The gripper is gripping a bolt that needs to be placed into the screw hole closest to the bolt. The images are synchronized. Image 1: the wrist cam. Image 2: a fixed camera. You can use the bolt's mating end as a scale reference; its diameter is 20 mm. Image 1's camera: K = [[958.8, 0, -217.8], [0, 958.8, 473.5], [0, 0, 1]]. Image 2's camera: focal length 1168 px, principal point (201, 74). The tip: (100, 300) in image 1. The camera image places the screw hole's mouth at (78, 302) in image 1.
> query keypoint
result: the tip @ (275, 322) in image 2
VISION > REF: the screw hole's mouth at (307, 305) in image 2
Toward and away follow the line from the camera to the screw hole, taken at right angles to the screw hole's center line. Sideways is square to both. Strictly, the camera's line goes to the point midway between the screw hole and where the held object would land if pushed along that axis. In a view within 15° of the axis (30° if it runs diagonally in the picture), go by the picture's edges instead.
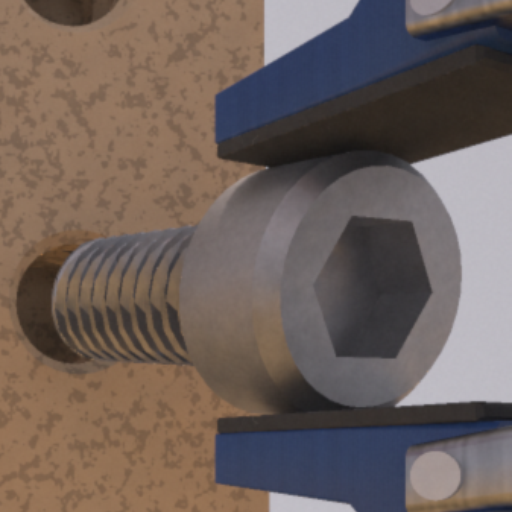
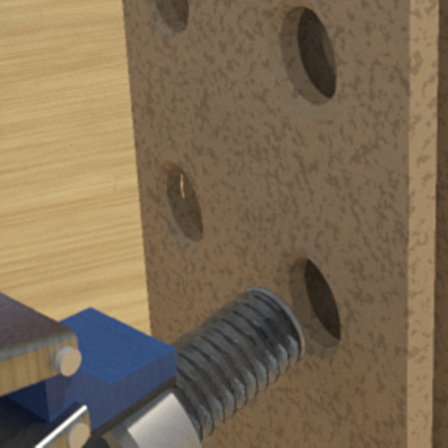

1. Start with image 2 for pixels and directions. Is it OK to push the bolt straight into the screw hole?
No. Swing the bolt's tail end 14° up in the image and 5° away from the camera, pivoting on its tip. Shift the bolt 1.0 mm up in the image and 0.8 mm toward the camera. Then guide it straight in.
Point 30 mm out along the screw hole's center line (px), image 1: (165, 263)
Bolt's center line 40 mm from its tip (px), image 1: (302, 291)
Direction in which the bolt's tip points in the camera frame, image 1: [-0.31, -0.14, 0.94]
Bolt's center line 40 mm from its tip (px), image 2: (138, 429)
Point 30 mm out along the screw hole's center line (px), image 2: (189, 350)
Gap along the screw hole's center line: 8.5 mm
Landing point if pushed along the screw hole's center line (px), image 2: (307, 310)
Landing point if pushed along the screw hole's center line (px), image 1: (79, 309)
